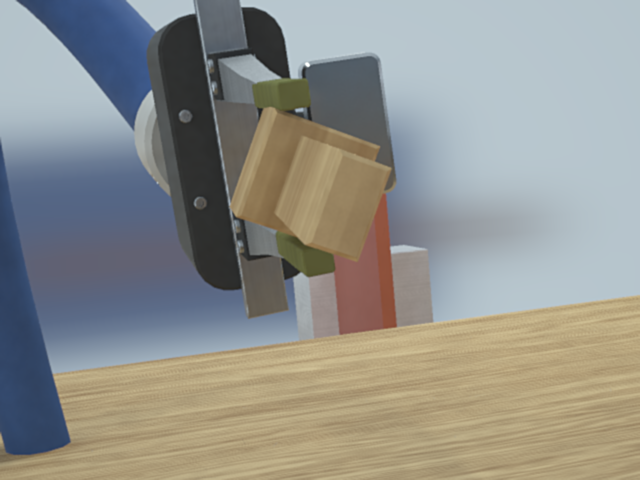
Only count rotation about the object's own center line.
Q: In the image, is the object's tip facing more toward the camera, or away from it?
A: toward

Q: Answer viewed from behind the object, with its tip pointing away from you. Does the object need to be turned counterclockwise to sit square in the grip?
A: no

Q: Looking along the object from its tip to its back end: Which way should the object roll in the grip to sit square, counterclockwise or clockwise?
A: counterclockwise

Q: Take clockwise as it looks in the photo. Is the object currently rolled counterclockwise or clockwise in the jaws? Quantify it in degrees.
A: clockwise, 28 deg

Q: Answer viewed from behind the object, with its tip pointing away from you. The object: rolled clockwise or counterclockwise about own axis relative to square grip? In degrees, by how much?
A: counterclockwise, 28 deg
